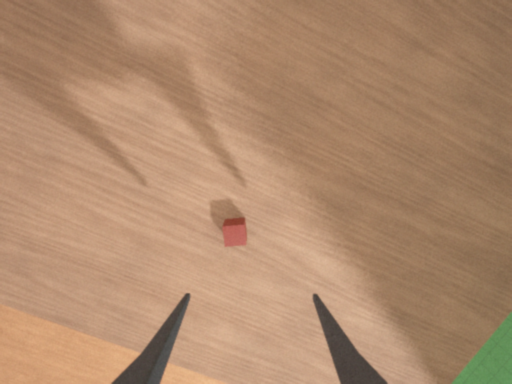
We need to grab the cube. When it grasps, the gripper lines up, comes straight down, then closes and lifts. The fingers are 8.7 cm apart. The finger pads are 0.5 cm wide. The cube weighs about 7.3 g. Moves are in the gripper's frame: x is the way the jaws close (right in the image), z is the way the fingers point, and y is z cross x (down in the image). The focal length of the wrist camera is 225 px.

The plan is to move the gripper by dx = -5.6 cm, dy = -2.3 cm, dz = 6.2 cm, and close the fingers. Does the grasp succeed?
No

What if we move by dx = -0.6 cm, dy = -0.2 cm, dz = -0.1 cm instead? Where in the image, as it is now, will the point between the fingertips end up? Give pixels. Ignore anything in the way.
(242, 293)

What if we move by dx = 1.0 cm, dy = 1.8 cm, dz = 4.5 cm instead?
(262, 279)

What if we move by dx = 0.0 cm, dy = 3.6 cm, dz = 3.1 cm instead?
(251, 307)

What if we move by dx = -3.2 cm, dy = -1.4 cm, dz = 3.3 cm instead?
(214, 254)
